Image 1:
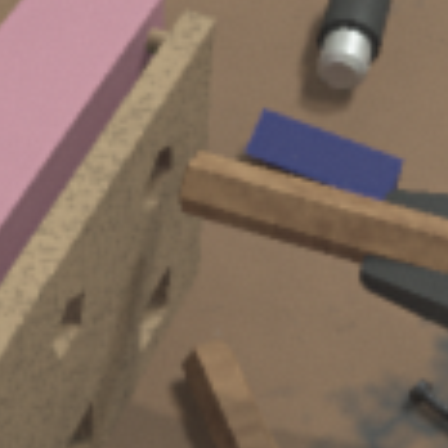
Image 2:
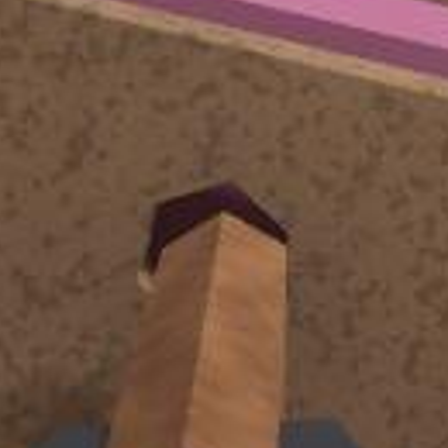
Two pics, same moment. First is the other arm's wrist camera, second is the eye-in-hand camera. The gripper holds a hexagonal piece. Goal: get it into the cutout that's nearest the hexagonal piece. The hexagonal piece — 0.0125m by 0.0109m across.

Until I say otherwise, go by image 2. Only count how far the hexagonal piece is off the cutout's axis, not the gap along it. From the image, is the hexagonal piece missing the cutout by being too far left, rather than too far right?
No

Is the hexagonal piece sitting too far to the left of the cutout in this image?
No

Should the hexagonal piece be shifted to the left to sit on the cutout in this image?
Yes

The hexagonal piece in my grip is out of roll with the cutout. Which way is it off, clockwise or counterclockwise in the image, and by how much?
Counterclockwise, by 14.5°.

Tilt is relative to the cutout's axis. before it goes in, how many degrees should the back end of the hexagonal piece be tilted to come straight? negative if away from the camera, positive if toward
-2.1°

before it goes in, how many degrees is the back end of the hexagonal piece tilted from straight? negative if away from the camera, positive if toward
+2.1°

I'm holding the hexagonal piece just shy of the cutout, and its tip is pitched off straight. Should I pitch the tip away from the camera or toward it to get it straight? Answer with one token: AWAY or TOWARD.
TOWARD
